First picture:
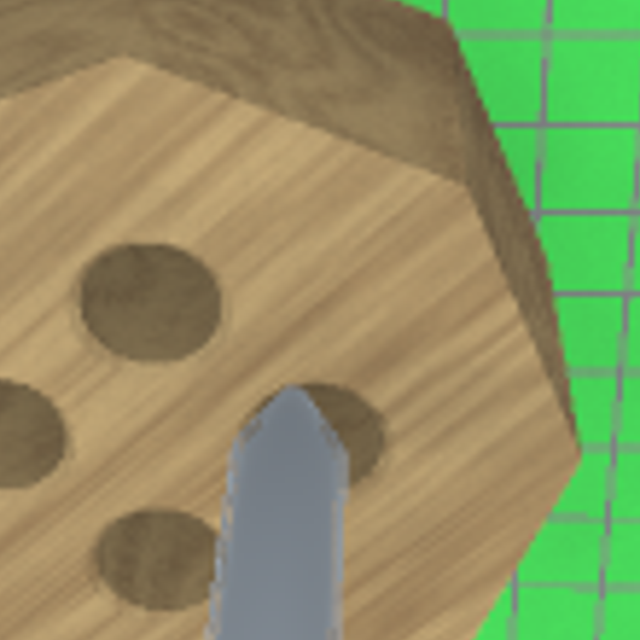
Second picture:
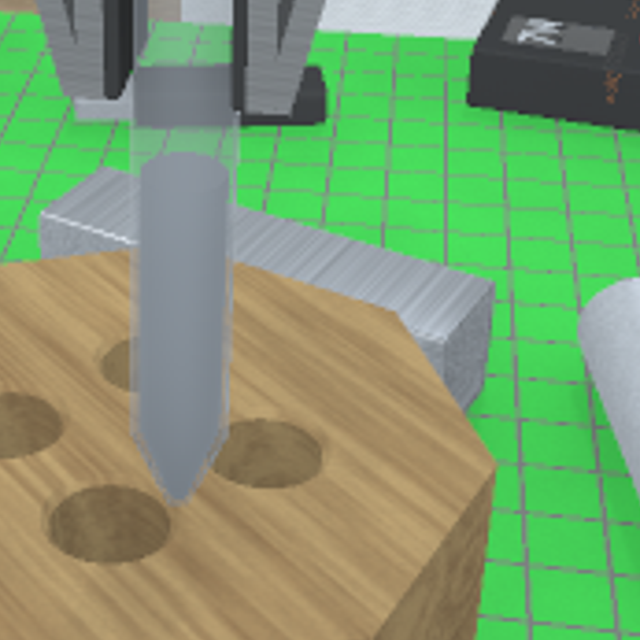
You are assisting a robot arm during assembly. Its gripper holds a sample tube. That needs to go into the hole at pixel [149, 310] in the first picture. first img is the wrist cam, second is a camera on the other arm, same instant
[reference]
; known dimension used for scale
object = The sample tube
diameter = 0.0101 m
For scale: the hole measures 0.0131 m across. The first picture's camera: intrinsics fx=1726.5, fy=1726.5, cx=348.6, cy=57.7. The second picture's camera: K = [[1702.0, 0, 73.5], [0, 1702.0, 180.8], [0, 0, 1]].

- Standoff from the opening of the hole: 0.19 cm
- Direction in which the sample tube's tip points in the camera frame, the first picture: [0.02, -0.43, 0.90]

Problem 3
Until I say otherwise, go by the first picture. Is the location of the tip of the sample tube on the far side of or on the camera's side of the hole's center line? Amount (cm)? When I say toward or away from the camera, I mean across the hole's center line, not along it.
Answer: Far side, 0.63 cm

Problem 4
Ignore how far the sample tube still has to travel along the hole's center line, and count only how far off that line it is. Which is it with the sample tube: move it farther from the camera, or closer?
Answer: Move it closer to the camera, 6.3 mm.
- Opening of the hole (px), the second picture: (264, 446)
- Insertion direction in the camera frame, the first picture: [0.01, -0.43, 0.90]
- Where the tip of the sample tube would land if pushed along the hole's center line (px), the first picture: (294, 385)
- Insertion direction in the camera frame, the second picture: [0.02, 0.88, 0.48]
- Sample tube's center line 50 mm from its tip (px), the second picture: (186, 71)

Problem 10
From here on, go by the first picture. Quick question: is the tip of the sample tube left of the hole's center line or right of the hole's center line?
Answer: Right

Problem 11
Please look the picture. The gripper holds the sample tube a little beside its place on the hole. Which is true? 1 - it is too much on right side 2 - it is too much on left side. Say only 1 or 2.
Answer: 1
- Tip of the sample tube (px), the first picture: (293, 398)
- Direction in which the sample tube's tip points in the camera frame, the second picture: [0.01, 0.88, 0.47]
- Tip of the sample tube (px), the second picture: (177, 499)

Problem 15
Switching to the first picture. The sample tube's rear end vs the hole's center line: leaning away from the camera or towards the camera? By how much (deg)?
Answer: 0 degrees
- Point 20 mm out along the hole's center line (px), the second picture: (271, 297)
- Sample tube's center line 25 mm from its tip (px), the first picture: (277, 589)
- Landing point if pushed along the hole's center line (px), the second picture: (177, 513)

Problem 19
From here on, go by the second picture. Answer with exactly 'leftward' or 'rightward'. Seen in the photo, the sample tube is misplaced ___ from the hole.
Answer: leftward

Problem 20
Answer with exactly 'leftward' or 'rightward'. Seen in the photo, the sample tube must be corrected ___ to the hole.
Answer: rightward
